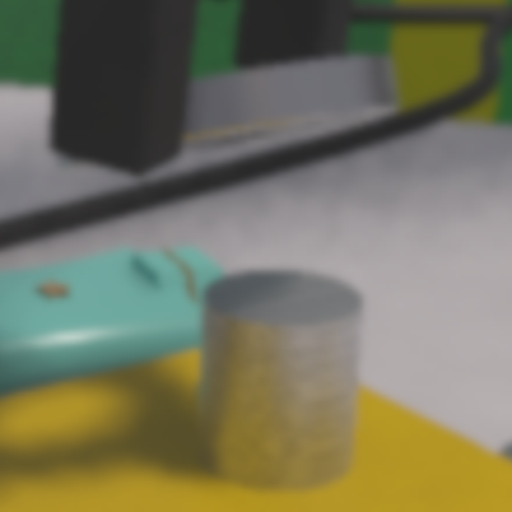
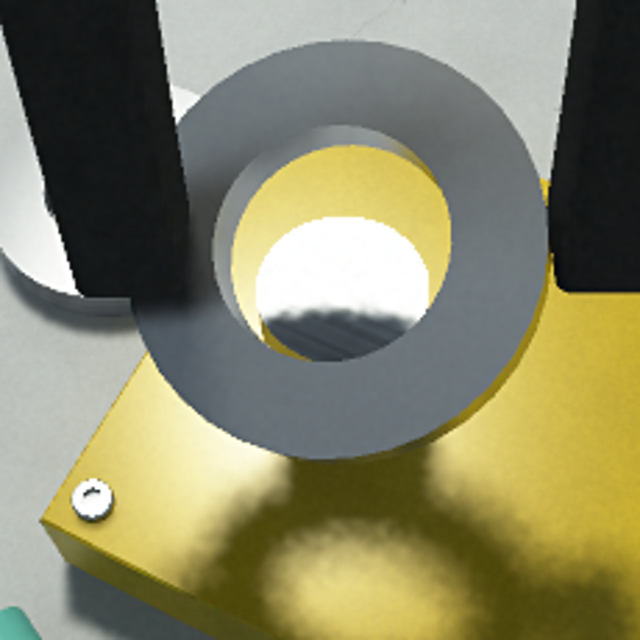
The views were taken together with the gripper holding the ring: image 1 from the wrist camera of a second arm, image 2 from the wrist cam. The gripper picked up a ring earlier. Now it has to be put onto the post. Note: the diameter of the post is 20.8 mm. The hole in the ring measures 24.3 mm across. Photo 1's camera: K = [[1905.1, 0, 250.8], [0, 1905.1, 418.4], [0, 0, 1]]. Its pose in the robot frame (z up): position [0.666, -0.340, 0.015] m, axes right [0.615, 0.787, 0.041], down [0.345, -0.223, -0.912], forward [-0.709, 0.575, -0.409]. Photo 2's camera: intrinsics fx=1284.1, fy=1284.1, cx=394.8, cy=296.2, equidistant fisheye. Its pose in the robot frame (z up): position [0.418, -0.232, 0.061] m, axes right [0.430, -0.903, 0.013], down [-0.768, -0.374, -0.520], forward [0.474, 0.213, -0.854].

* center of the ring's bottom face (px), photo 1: (228, 139)
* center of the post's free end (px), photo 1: (282, 296)
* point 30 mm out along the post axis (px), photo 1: (294, 65)
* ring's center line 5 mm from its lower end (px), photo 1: (221, 100)
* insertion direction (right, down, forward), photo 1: [-0.04, 0.91, 0.41]
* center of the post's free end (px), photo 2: (342, 287)
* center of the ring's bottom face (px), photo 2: (343, 256)
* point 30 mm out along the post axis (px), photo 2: (336, 131)
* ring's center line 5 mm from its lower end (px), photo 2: (332, 244)
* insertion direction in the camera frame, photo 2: [-0.01, 0.52, 0.85]
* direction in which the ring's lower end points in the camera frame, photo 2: [0.17, 0.21, 0.96]
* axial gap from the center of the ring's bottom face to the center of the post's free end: 20 mm
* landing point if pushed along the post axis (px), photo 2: (346, 347)
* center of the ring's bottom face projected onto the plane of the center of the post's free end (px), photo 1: (223, 286)

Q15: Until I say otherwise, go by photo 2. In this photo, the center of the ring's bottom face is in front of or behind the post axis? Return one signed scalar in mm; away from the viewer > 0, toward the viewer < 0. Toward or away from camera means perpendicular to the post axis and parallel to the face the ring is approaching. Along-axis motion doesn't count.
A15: -8

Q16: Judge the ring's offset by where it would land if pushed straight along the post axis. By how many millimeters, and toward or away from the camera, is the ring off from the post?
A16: 8 mm toward the camera.

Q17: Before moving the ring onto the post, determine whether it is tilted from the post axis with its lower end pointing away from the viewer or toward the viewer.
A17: away

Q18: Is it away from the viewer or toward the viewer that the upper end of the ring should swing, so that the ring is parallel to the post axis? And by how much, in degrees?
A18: 19 deg away

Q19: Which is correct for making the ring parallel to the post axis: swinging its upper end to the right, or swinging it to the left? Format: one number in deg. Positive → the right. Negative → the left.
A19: 12

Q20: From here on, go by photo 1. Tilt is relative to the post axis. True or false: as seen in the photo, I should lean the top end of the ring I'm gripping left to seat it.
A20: False

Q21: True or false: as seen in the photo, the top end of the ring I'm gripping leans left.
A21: True
